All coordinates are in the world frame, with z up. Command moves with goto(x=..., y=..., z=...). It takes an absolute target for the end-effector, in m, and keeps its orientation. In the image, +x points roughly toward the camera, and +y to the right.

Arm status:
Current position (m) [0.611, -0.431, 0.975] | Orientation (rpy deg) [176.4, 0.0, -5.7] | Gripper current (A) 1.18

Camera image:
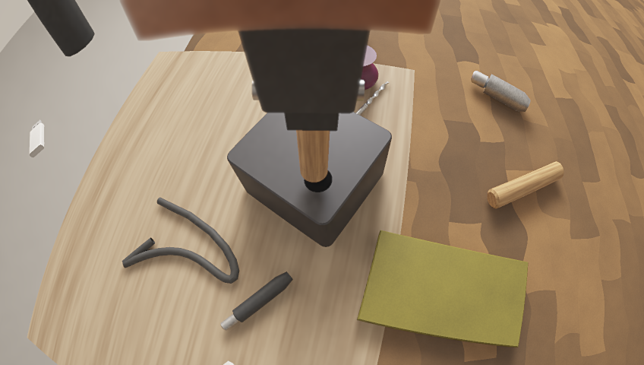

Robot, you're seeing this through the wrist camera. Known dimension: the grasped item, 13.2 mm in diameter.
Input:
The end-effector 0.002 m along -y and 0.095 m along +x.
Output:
goto(x=0.706, y=-0.433, z=0.975)
